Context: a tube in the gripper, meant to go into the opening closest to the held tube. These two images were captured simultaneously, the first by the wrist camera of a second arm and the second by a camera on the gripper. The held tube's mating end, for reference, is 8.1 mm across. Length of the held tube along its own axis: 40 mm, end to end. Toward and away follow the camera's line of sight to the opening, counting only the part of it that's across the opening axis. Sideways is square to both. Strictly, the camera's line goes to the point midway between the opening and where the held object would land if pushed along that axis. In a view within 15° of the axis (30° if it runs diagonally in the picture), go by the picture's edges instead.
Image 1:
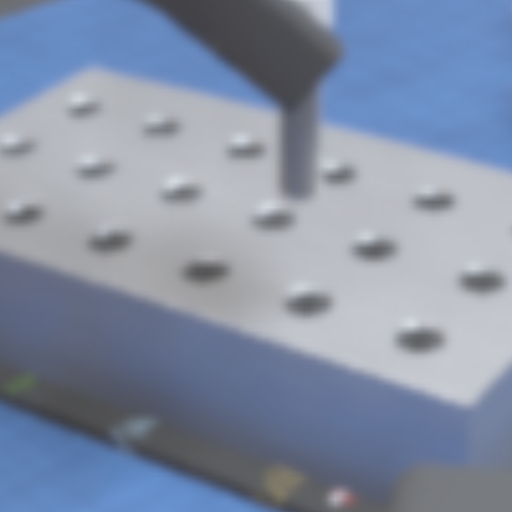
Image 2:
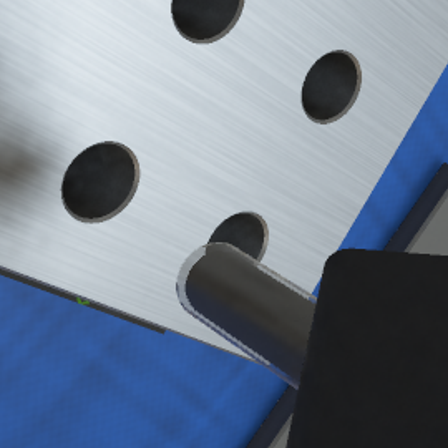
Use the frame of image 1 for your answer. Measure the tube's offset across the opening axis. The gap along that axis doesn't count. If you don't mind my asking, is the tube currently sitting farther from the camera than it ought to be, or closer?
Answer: closer
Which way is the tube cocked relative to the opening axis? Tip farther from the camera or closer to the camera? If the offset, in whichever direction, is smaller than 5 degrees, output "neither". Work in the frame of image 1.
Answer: neither
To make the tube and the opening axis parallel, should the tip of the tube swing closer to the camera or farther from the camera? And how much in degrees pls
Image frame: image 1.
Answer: farther, 1 degree
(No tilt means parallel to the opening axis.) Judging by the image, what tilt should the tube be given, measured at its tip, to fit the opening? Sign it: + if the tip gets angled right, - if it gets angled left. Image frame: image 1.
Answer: 2°
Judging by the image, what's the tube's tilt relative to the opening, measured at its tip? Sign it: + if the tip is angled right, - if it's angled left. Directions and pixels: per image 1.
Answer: -2°
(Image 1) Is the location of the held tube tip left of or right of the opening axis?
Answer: left
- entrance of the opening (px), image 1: (307, 302)
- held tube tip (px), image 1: (298, 196)
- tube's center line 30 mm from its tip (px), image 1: (301, 39)
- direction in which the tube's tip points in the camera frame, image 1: [-0.07, 0.80, 0.60]
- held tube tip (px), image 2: (205, 276)
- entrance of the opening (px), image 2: (101, 182)
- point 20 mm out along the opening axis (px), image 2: (200, 255)
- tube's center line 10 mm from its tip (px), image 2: (267, 316)
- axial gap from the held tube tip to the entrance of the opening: 23 mm
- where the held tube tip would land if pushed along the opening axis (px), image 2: (91, 190)
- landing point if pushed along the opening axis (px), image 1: (301, 304)
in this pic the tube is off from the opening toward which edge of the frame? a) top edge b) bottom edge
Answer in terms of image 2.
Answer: b
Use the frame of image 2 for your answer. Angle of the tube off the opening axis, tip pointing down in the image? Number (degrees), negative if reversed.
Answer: 2
